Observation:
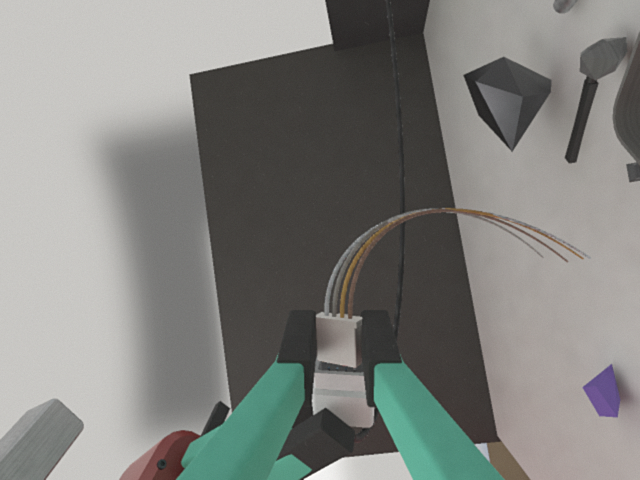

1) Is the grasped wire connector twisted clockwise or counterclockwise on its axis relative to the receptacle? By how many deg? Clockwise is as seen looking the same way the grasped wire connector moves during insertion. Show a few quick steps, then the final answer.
Across its leading end, its midline runs from (321, 357) to (360, 365)
Matched to the receptacle, that would run from (318, 360) to (362, 362)
So it's rolled about 21° clockwise
=> 21° clockwise

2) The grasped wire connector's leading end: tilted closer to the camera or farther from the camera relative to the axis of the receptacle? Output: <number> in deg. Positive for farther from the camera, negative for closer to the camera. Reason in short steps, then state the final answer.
If it were straight, the grasped wire connector would be seen about 48° from end-on
It's seen about 68° from end-on
Its tail end leans 68 - 48 = 20° farther from the camera, so its leading end points closer to the camera
=> -20

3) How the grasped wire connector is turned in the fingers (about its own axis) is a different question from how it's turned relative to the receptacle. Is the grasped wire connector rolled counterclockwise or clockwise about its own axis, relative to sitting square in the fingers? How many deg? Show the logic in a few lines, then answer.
Across its leading end, its midline runs from (321, 357) to (360, 365)
Square in the fingers, that would run from (318, 362) to (362, 360)
So it's rolled about 30° clockwise
=> 30° clockwise

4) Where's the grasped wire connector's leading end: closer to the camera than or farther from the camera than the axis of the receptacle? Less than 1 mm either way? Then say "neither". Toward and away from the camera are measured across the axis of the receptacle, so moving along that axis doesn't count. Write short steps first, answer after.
Leading end at (340, 361), receptacle at (341, 365)
Gap along the axis ≈ 3.3 mm
Pushed straight in, it lands at (340, 368)
Its miss has a component of 3.8 px closer to the camera
Scale that way ≈ 2.07 px/mm
Offset = 3.8 / 2.07 = 1.8 mm
=> Closer

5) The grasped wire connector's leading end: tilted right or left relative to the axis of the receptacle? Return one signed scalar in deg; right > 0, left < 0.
-1

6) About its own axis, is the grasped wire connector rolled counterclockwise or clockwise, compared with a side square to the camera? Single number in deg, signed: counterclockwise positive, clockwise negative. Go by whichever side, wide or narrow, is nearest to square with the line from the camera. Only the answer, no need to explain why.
-30
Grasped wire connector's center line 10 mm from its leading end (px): (338, 332)
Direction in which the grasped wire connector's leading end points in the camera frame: [0.05, 0.99, 0.10]
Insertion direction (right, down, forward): [0.08, 0.89, 0.44]
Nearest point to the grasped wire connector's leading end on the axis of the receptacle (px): (340, 357)
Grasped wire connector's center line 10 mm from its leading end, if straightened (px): (338, 337)
